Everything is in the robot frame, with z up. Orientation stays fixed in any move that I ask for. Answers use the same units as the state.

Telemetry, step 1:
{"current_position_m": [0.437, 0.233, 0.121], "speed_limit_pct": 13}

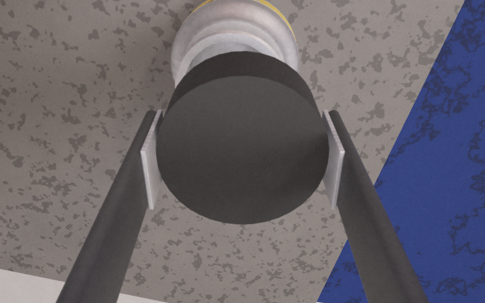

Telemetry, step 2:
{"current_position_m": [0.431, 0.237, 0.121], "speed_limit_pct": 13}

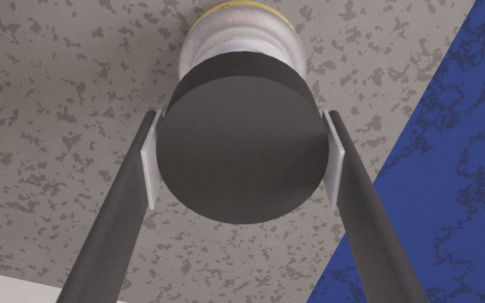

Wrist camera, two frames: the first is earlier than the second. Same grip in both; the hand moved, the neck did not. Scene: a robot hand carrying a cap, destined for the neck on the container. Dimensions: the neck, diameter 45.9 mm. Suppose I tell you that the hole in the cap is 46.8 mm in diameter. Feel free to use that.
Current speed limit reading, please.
13%
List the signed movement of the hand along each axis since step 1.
[-0.006, 0.004, 0.000]
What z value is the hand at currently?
0.121 m
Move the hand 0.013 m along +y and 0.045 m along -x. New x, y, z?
[0.386, 0.250, 0.121]
